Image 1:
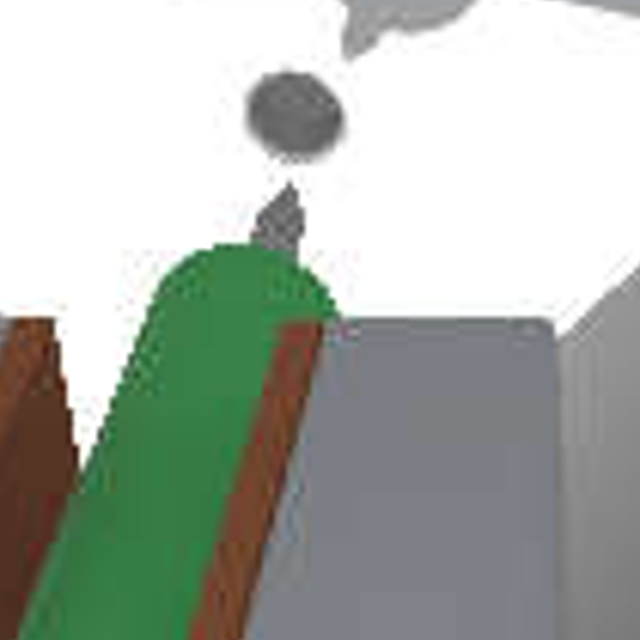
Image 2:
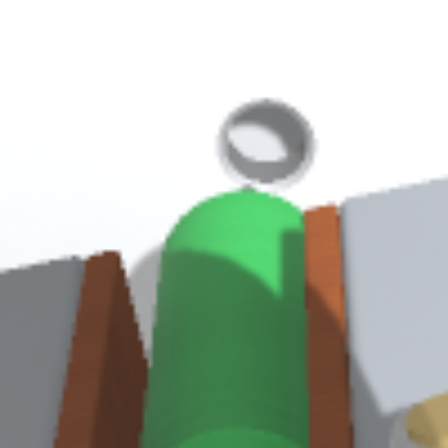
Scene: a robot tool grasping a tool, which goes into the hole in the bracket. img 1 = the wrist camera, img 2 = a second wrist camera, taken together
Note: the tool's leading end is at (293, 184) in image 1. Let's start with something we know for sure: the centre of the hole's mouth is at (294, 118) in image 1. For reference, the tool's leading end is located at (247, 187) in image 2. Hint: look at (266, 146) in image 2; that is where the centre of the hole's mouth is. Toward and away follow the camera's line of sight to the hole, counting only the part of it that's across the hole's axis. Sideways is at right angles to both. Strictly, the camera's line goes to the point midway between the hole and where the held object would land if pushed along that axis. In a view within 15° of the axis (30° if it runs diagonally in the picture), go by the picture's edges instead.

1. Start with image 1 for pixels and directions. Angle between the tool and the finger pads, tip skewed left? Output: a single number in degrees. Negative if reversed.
0

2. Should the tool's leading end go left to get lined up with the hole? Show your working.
Tip at (293, 184), hole at (294, 118)
Gap along the axis ≈ 7.8 mm
Pushed straight in, it lands at (314, 119)
Its miss has a component of 19.4 px right
Scale that way ≈ 17.67 px/mm
Offset = 19.4 / 17.67 = 1.1 mm
Answer: yes
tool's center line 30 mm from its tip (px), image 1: (189, 505)
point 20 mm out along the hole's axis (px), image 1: (233, 297)
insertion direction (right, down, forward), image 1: [0.03, -0.58, 0.81]
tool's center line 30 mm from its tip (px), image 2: (242, 371)
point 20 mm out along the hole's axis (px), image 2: (265, 252)
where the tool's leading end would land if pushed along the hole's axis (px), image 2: (248, 148)
